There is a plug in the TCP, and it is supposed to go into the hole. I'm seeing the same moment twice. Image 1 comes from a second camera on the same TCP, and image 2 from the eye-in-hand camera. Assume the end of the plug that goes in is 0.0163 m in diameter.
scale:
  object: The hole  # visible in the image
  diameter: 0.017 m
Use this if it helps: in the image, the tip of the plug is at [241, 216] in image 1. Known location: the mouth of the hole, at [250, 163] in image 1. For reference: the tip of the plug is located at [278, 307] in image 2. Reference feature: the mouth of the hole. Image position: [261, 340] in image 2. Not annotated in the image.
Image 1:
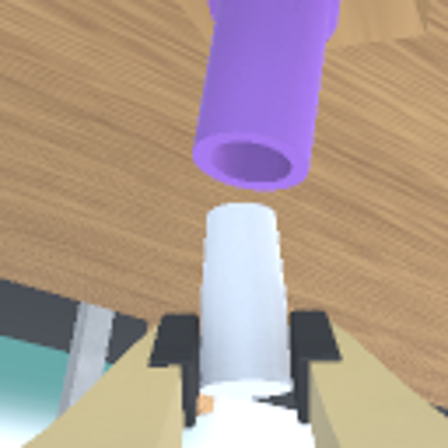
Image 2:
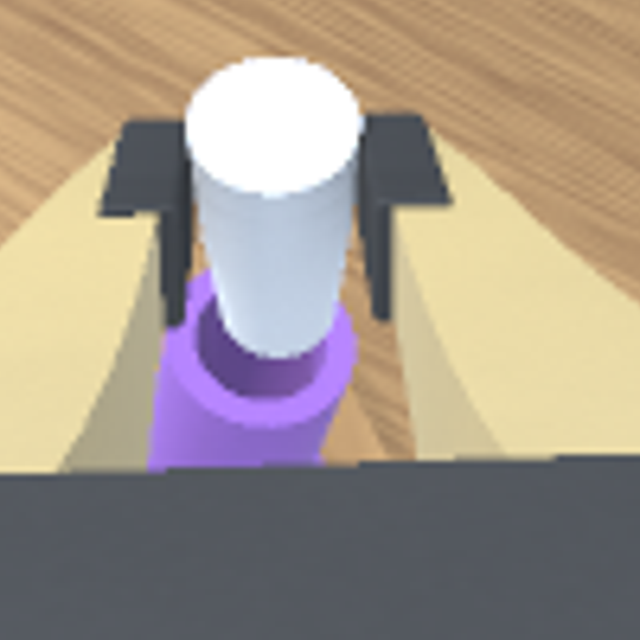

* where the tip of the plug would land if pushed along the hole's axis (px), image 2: [262, 361]
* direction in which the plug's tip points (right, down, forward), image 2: [-0.01, 0.59, 0.81]
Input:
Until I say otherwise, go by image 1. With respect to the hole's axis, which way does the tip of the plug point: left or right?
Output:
left
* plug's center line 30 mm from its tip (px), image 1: [245, 364]
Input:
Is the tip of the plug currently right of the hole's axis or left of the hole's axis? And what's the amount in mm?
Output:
0 mm
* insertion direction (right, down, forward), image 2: [-0.17, 0.57, 0.81]
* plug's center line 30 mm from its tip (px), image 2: [274, 152]
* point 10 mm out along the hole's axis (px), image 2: [273, 299]
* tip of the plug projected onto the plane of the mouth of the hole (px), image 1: [250, 155]
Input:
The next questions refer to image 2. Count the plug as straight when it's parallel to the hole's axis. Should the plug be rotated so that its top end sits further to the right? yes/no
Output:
yes
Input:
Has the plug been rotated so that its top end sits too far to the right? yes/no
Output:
no
